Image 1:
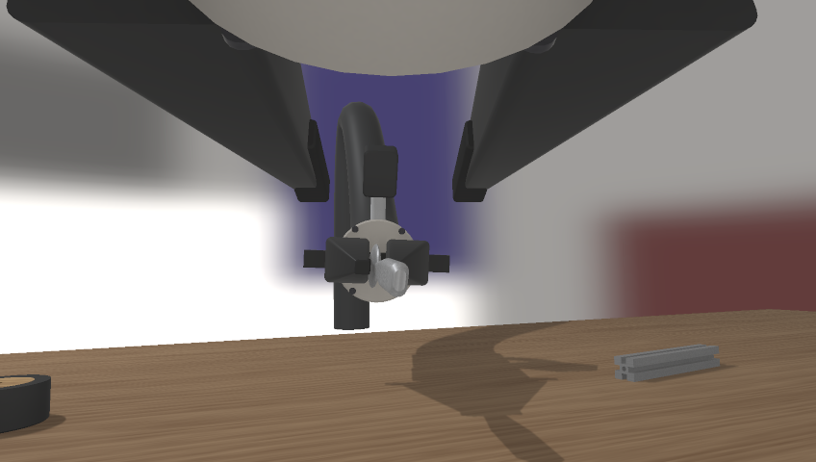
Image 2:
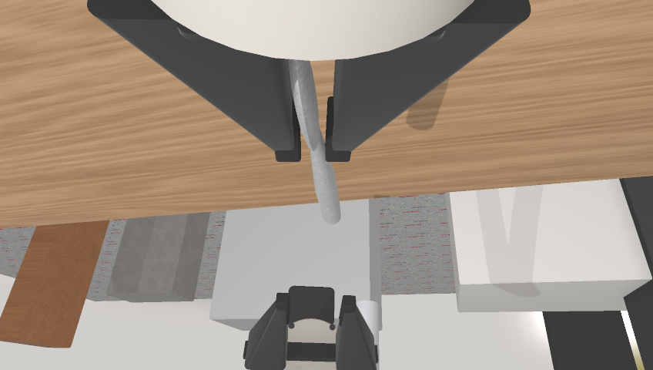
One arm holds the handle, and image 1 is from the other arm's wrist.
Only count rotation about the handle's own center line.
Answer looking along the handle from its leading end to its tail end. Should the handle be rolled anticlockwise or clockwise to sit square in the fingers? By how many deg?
anticlockwise, 4°

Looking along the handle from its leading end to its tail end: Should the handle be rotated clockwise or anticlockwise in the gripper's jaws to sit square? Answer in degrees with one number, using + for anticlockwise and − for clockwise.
4

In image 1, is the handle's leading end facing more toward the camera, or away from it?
toward

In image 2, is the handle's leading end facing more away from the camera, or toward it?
away
